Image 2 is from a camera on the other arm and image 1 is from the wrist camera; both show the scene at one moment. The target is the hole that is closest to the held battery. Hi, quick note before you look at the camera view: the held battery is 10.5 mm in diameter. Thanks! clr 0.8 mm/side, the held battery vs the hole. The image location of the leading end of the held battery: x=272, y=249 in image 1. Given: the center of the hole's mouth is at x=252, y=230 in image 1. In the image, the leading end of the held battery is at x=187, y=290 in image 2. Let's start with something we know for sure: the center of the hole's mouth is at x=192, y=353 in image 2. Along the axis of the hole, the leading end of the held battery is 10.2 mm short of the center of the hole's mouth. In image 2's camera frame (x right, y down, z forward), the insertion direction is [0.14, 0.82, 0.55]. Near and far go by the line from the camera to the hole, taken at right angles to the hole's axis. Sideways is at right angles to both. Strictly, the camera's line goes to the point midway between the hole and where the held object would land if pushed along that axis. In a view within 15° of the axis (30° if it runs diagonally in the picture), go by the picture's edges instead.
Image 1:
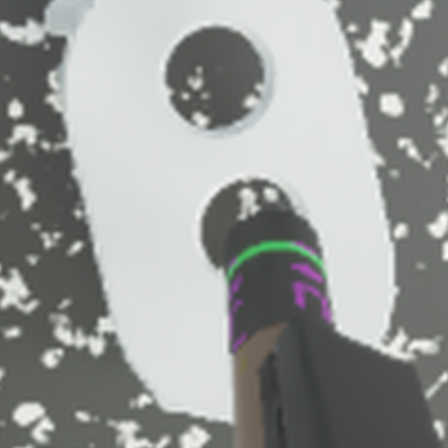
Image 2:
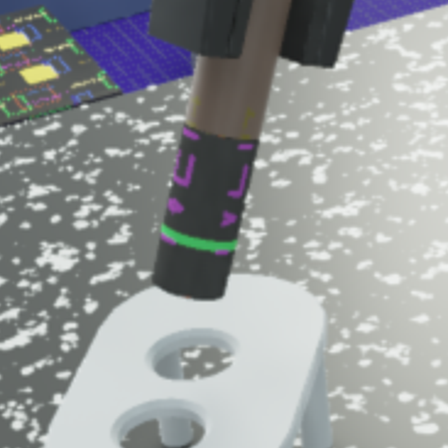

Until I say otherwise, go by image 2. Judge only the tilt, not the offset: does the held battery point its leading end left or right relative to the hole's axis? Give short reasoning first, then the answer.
Leading end at x=187, y=290
30 mm back along its center line: x=233, y=77
If it were straight, that would be at x=158, y=91
The difference has a component of 78.1 px right
At about 7.63 px/mm, that's 78.1 / 7.63 = 10.2 mm
Its back end leans asin(10.2 / 30) = 20° that way, so its leading end points left
So: Left
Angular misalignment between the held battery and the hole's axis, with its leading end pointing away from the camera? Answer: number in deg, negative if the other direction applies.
-14
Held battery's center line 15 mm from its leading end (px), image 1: x=281, y=325
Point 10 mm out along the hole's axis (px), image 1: x=274, y=242
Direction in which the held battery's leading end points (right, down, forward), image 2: [-0.20, 0.93, 0.32]
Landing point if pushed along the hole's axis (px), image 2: x=196, y=351
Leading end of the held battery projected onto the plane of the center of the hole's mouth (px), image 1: x=249, y=235
